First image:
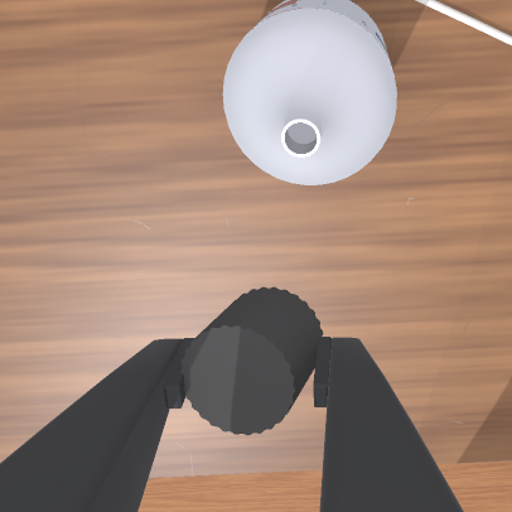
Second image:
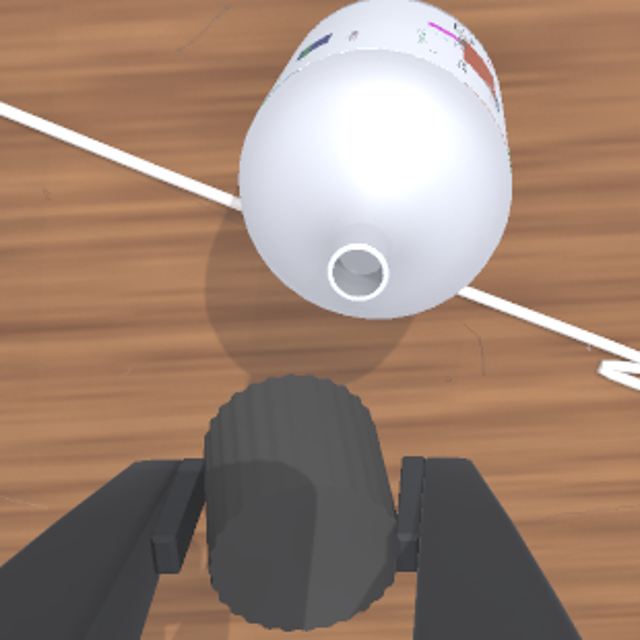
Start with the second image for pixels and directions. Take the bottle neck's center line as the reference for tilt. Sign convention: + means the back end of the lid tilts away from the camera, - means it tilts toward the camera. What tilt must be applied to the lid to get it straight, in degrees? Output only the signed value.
-5
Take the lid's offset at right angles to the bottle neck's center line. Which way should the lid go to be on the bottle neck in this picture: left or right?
right
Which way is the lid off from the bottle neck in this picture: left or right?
left
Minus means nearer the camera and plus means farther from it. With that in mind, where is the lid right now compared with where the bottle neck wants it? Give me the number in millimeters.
-13 mm
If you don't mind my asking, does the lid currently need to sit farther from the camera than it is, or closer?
farther
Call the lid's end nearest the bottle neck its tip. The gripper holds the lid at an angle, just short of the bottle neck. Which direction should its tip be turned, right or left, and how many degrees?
Right, 13 degrees
